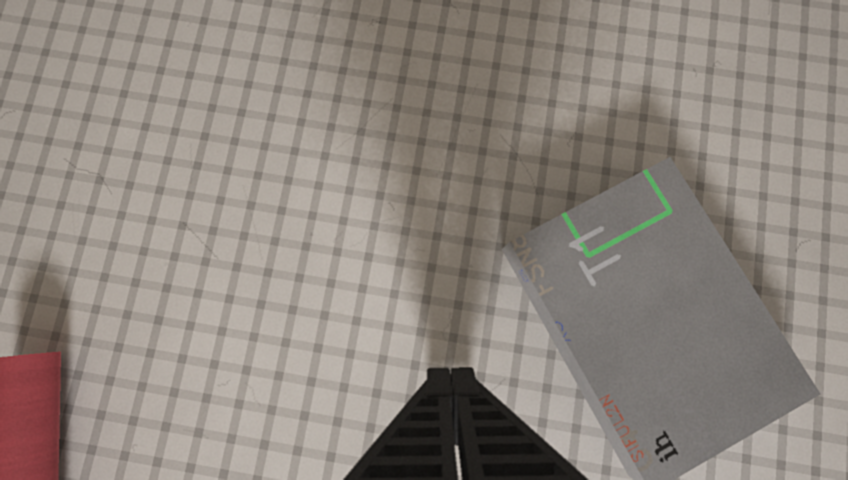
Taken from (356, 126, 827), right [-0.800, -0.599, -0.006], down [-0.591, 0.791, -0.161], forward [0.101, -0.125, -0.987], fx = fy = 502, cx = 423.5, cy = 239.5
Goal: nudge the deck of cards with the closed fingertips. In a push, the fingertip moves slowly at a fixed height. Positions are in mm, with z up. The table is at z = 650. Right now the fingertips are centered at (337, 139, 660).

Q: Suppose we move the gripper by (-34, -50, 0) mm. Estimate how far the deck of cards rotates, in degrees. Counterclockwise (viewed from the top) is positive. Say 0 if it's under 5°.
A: 0

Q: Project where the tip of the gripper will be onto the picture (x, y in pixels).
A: (624, 327)

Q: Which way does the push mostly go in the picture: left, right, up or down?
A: right

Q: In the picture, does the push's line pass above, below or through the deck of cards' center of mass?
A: Through it

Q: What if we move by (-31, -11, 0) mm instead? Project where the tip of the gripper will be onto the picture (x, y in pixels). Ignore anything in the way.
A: (549, 421)
